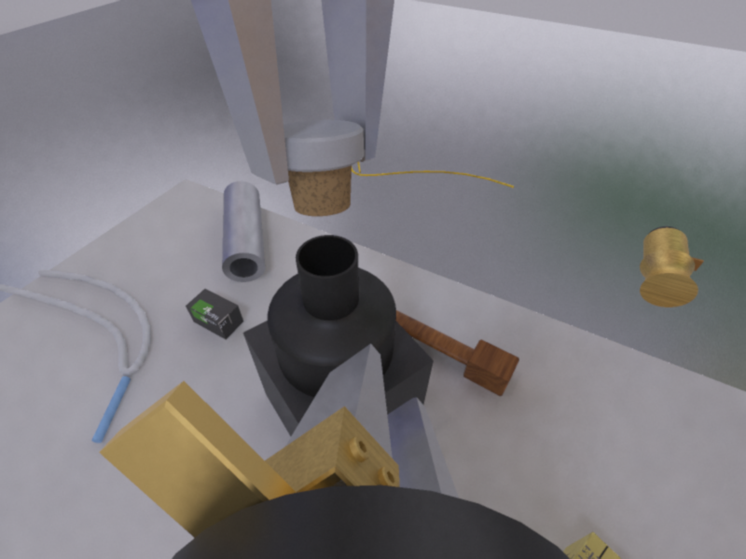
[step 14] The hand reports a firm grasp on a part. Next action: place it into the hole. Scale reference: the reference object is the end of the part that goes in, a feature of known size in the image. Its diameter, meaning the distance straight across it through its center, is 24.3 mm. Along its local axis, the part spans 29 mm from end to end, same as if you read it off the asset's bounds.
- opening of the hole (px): [326, 255]
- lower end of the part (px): [322, 205]
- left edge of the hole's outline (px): [298, 258]
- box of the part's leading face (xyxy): [294, 196, 350, 216]
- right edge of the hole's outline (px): [355, 252]
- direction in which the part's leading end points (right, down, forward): [0.03, 0.86, 0.51]
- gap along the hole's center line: 26.9 mm
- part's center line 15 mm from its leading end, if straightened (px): [319, 172]
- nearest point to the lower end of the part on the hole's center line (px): [322, 205]
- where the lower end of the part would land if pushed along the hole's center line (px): [327, 255]
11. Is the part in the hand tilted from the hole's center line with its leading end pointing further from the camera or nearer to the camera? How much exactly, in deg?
nearer, 17°
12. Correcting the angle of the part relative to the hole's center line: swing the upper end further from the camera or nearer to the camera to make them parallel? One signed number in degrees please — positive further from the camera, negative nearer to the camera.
-17
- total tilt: 17°
